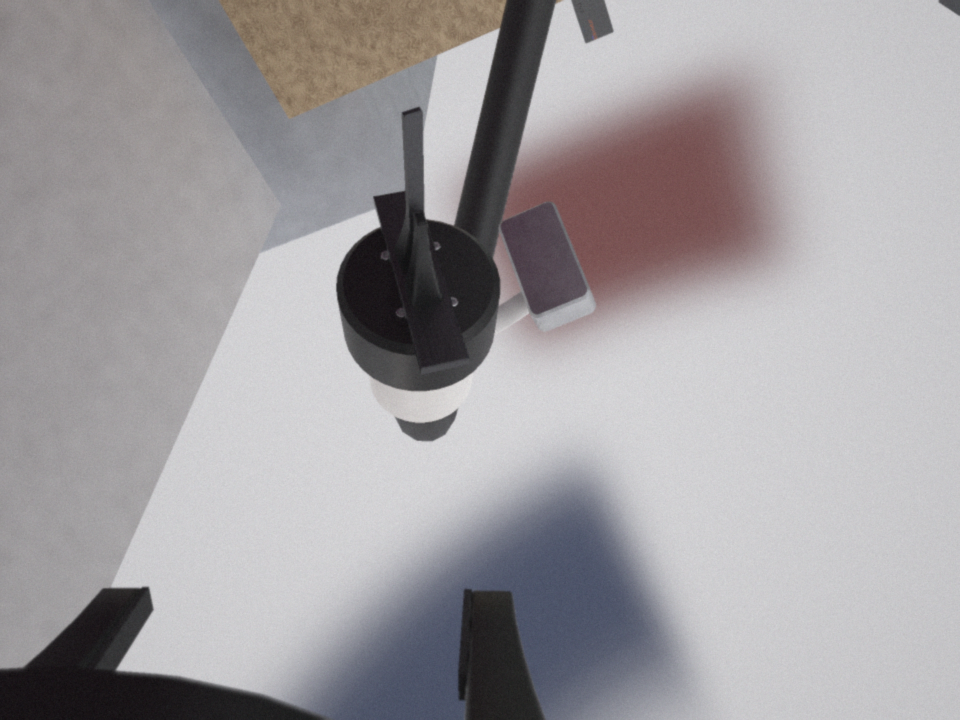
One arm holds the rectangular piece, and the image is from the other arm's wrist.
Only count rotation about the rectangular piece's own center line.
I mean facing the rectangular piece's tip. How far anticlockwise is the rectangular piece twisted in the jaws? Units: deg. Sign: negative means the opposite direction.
11
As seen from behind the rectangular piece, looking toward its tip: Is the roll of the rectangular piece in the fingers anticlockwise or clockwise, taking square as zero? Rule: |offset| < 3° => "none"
Clockwise
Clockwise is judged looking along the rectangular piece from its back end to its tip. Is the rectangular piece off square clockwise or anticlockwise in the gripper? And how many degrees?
Clockwise, 11°
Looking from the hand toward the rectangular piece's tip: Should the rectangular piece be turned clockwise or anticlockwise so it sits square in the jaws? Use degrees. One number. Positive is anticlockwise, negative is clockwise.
11
